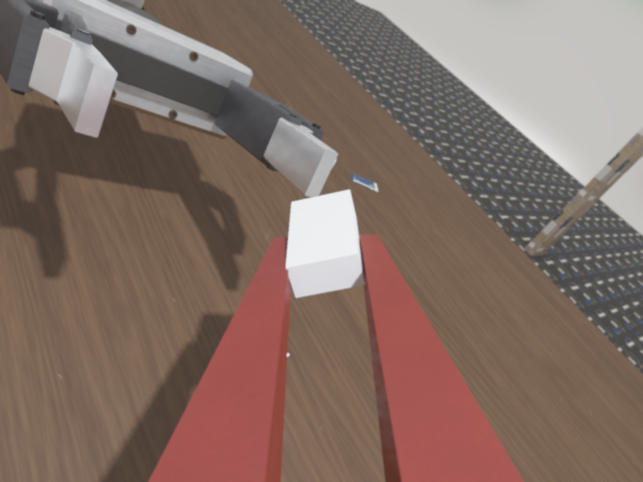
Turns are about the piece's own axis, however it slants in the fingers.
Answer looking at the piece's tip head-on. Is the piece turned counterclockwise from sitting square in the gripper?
No
